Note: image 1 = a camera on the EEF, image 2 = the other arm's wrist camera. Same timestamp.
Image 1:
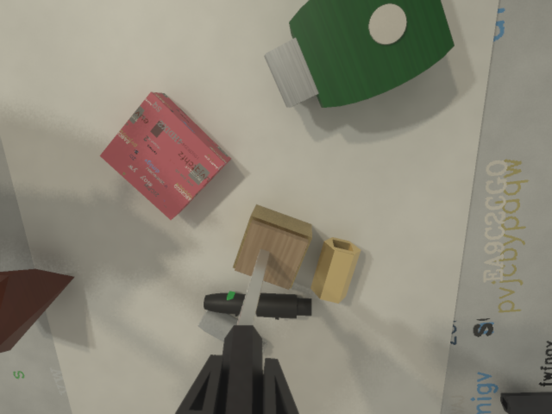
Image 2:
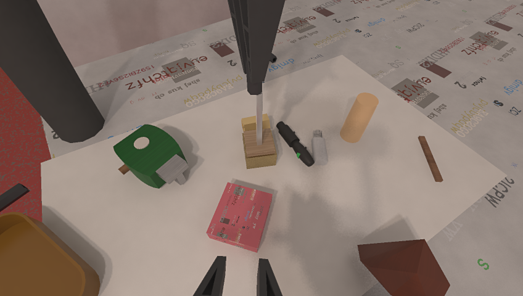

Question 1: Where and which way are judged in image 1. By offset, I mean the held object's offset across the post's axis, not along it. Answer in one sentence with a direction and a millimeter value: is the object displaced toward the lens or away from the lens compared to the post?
It is displaced 4.1 mm toward the lens.

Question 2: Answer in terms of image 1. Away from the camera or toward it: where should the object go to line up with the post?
Away from it

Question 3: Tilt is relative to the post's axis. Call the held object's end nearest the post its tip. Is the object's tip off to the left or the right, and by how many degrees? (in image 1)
The left, 9°

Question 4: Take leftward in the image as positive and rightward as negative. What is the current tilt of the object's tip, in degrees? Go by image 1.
9°

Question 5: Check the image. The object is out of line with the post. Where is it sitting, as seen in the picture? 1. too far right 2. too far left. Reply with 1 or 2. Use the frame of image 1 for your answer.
1

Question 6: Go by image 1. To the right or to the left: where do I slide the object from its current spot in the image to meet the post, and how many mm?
To the left, 0.9 mm

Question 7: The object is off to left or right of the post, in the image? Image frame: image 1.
Right

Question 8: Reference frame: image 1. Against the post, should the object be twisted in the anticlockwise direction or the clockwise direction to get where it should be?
anticlockwise
